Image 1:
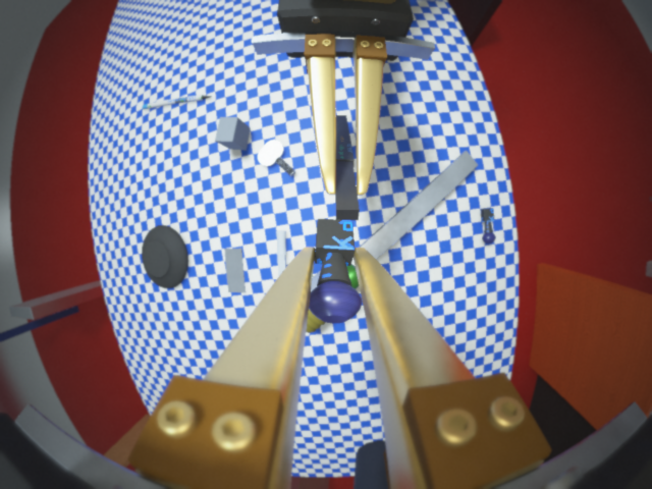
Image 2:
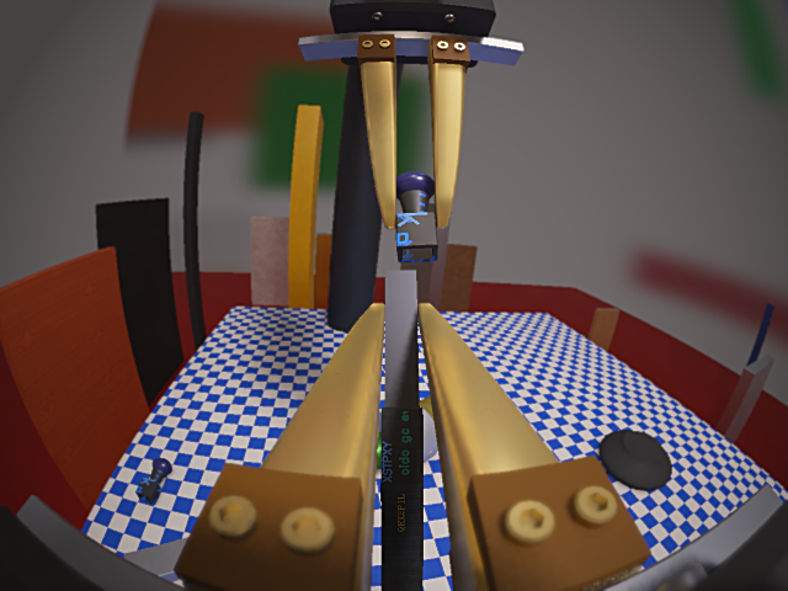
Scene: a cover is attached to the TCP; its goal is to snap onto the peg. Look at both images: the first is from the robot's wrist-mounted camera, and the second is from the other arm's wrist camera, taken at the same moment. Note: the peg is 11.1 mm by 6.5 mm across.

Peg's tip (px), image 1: (347, 215)
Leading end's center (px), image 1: (333, 227)
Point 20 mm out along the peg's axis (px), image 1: (349, 245)
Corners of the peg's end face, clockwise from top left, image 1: (336, 209), (359, 210), (358, 220), (335, 220)
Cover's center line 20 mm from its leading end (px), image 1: (334, 263)
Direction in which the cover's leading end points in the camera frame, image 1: [0.01, -0.77, 0.64]
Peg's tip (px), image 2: (400, 274)
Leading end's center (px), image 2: (417, 254)
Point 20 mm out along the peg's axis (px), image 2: (400, 230)
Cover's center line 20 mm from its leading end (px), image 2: (415, 216)
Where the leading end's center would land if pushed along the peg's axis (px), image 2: (418, 274)
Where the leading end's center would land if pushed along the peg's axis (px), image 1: (333, 215)

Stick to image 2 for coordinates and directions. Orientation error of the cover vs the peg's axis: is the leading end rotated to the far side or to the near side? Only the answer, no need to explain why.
Near side

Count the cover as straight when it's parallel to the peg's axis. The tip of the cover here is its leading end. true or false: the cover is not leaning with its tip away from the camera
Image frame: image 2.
true

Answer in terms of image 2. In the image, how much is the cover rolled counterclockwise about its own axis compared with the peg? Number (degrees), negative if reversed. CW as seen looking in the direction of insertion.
-5
